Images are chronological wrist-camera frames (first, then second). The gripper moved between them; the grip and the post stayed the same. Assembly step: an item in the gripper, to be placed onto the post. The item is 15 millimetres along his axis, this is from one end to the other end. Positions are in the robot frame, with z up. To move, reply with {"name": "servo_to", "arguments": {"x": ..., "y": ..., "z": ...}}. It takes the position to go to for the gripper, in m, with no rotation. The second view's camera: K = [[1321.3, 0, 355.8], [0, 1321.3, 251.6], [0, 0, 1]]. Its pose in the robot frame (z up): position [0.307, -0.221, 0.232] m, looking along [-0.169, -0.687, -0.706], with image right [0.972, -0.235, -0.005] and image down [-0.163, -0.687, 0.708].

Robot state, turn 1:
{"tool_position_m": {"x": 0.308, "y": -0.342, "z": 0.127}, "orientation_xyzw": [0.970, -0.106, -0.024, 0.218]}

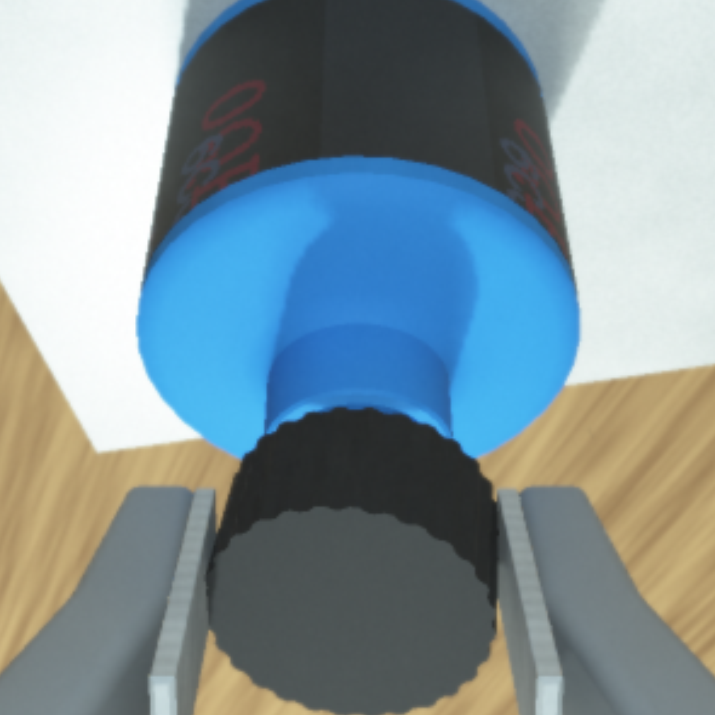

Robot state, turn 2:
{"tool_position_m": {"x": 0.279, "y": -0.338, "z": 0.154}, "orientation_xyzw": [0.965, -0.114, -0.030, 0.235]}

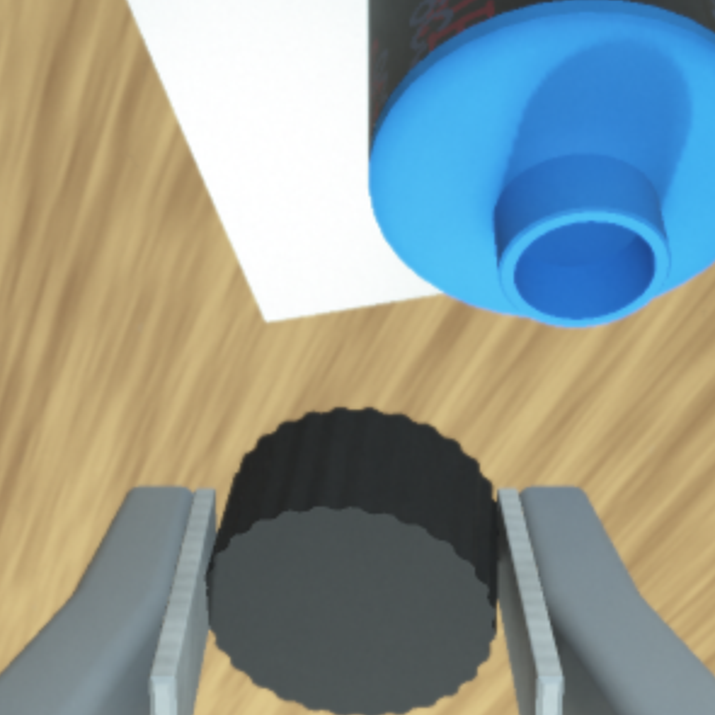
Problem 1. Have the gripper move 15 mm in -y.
{"name": "servo_to", "arguments": {"x": 0.279, "y": -0.353, "z": 0.154}}
